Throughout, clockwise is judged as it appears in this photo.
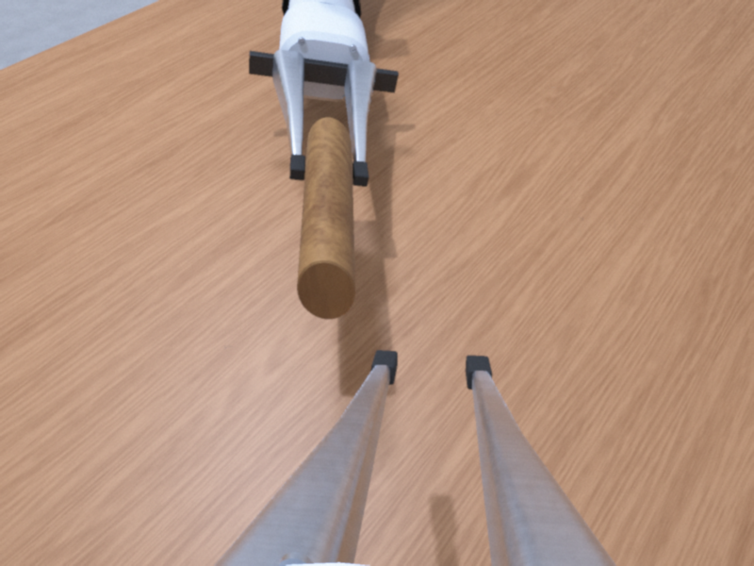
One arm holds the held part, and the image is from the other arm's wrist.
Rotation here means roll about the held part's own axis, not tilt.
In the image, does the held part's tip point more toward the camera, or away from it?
toward
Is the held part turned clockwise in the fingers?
no
